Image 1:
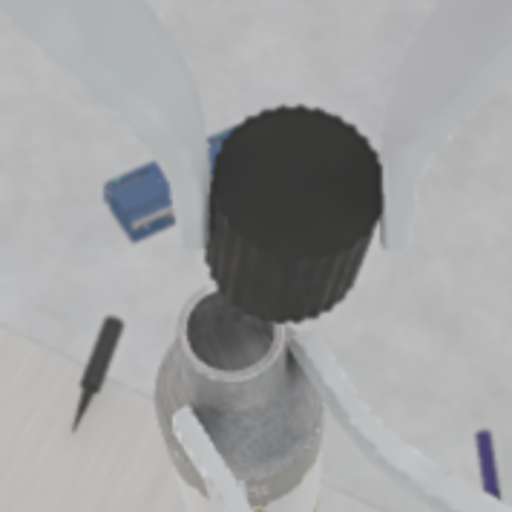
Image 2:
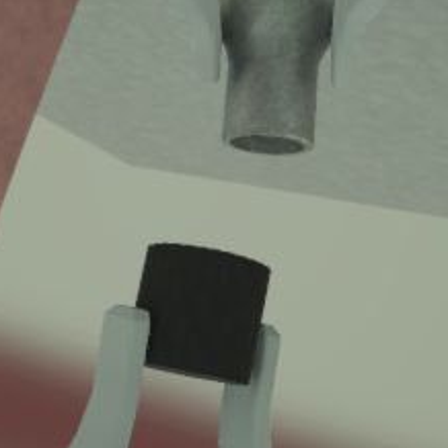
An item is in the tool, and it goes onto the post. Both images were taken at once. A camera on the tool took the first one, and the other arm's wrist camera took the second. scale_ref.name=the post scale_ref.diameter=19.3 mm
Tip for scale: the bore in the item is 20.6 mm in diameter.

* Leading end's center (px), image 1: [282, 250]
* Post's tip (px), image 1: [230, 329]
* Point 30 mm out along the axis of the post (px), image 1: [220, 256]
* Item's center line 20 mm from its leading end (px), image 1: [297, 191]
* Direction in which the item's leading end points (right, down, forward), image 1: [-0.01, 0.36, 0.93]
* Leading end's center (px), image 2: [209, 259]
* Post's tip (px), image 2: [267, 145]
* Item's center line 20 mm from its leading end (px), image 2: [189, 355]
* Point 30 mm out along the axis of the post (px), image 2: [255, 287]
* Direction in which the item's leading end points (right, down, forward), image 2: [0.20, -0.95, 0.25]
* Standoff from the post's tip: 25.2 mm
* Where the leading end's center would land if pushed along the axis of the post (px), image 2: [220, 138]
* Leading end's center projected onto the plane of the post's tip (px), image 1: [284, 311]

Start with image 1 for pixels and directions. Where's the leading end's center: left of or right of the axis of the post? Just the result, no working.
Right

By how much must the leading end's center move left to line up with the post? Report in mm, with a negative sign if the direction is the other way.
9.8

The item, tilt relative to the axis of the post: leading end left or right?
Left

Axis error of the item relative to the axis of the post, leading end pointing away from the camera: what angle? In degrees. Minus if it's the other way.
0.7

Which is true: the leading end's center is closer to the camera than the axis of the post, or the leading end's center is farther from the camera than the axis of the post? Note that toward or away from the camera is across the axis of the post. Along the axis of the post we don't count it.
Farther

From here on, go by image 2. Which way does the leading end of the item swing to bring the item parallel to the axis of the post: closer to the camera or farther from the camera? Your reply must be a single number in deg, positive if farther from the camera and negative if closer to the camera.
-3.7

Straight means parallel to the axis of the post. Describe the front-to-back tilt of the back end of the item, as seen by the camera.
Leaning toward the camera
